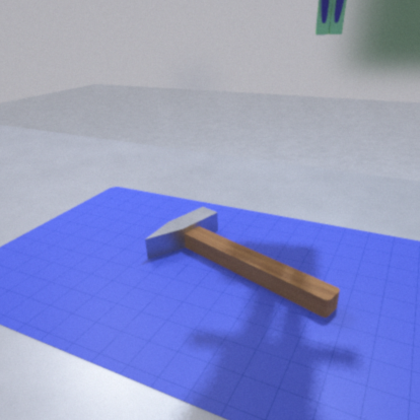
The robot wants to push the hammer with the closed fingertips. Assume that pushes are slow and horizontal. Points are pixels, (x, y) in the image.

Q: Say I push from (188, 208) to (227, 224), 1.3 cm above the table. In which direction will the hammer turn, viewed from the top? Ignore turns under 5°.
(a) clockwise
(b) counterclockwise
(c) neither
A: a
